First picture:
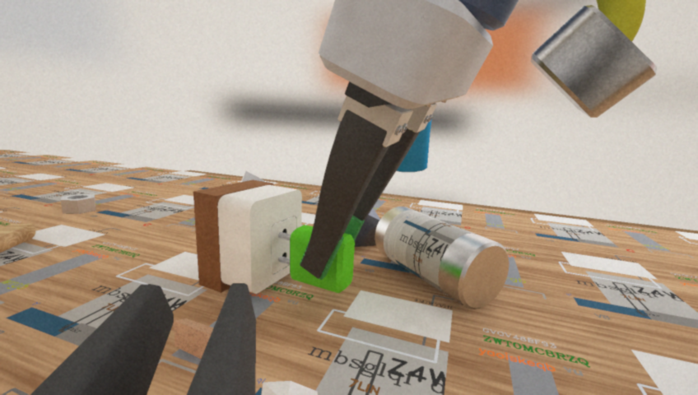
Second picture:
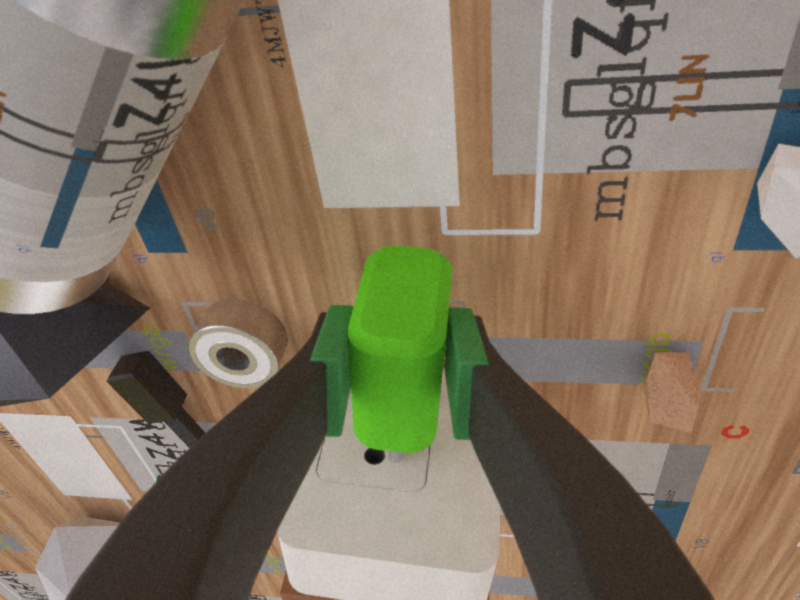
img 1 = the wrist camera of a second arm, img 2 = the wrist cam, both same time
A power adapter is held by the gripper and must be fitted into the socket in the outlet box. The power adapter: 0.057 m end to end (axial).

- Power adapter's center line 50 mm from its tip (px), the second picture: (402, 310)
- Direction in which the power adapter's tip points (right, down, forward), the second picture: [-0.02, 0.74, 0.68]
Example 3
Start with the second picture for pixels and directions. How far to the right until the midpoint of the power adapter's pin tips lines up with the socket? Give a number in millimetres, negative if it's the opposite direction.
-6.0
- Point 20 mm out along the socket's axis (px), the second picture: (379, 386)
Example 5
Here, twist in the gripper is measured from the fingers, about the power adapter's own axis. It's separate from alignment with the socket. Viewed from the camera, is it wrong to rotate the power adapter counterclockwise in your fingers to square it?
No
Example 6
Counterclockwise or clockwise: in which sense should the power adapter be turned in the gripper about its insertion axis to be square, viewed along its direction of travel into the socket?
Counterclockwise
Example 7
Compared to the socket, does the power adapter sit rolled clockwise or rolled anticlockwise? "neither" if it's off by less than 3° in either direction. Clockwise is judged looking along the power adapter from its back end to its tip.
neither
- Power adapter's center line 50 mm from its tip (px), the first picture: (338, 262)
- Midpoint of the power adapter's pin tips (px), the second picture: (399, 430)
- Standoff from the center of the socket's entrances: 0.2 mm
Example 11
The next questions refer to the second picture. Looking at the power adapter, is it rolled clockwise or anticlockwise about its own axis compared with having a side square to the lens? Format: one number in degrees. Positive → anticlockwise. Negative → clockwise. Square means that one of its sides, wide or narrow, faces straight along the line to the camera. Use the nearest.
-6.0
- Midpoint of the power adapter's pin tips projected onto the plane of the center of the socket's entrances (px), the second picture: (399, 430)
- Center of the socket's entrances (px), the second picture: (379, 428)
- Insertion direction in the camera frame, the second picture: [-0.02, 0.74, 0.68]
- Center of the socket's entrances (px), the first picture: (284, 244)
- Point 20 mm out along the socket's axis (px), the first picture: (306, 250)
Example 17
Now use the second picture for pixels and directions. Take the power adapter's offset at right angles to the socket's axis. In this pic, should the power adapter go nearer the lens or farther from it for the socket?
Farther
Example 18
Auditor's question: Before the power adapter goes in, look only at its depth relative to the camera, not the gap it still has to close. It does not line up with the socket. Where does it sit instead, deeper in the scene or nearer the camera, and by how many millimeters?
Nearer the camera, 0.8 mm
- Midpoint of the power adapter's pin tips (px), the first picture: (279, 247)
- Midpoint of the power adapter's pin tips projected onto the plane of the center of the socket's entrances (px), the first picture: (279, 246)
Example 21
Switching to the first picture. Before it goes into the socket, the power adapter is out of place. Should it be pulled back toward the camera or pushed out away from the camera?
Pushed out
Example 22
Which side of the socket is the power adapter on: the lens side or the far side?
the lens side
